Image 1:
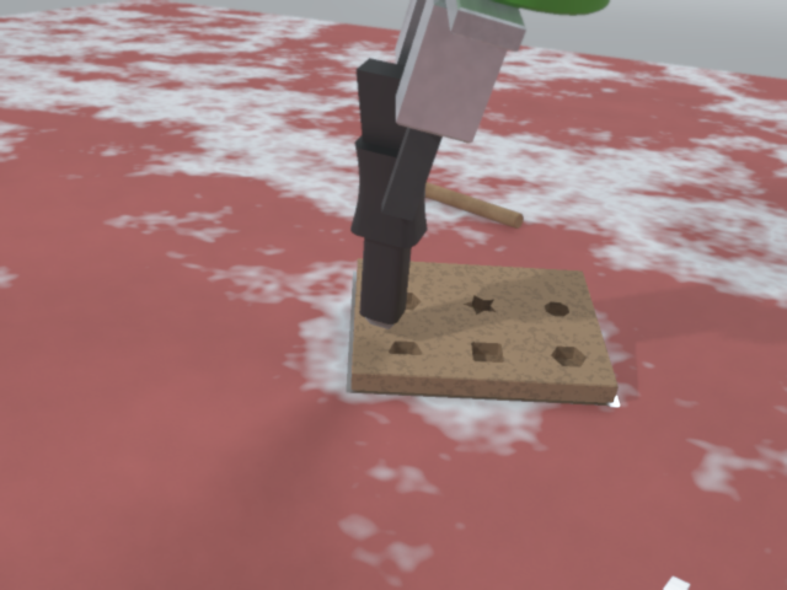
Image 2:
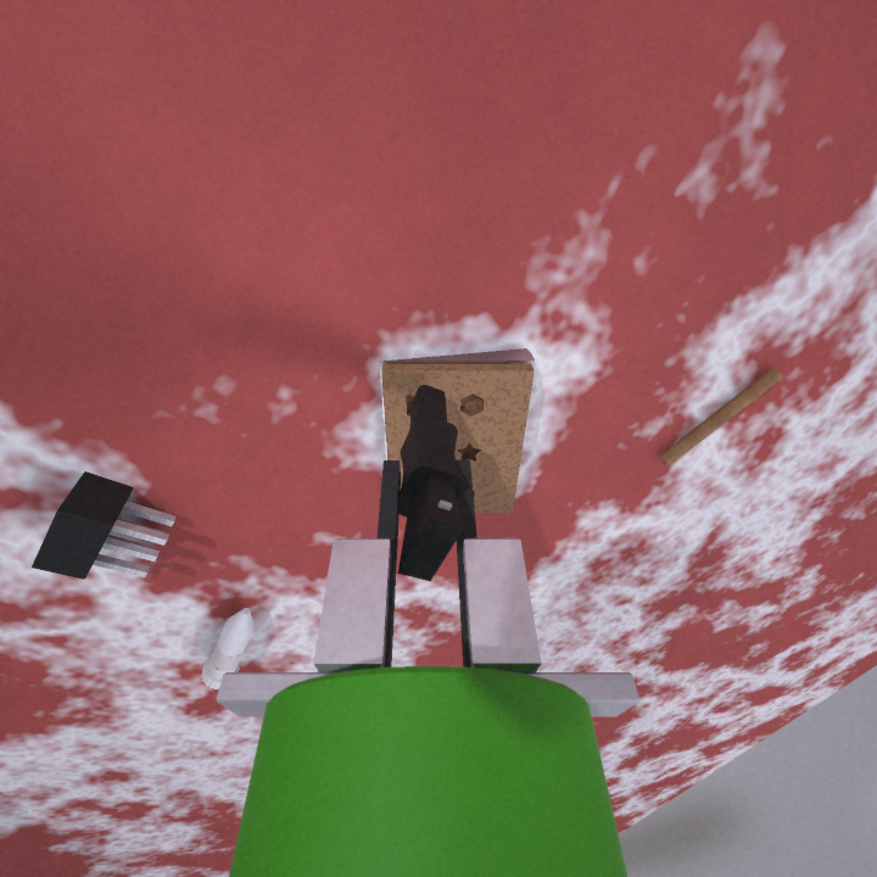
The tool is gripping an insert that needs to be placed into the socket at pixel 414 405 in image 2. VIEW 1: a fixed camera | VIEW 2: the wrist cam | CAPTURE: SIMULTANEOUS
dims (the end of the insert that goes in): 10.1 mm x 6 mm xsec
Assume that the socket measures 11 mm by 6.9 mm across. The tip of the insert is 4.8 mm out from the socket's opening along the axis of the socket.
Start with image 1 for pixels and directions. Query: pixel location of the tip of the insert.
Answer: (381, 323)

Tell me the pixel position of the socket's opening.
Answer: (405, 347)

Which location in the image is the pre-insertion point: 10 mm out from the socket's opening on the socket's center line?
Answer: (407, 323)

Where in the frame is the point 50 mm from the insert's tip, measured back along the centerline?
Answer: (392, 188)

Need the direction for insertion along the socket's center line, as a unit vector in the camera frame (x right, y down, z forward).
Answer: [-0.07, 0.82, 0.57]

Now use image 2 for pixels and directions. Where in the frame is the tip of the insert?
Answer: (428, 394)

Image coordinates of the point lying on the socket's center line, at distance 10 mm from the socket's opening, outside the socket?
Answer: (413, 417)

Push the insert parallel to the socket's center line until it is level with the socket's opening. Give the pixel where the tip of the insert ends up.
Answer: (428, 389)

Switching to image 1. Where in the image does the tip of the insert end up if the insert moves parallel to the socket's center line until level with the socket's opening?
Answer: (380, 334)

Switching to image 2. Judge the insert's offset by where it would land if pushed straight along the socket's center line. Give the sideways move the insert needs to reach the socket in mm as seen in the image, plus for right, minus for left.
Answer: -6 mm

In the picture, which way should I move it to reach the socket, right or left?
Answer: left

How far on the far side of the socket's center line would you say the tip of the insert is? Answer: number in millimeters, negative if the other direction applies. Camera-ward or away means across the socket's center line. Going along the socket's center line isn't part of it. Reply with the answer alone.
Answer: -8

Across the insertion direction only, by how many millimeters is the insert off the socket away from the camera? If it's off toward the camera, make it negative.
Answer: -8 mm

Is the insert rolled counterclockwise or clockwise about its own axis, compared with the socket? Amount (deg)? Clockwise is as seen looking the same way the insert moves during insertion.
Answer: clockwise, 21.7°
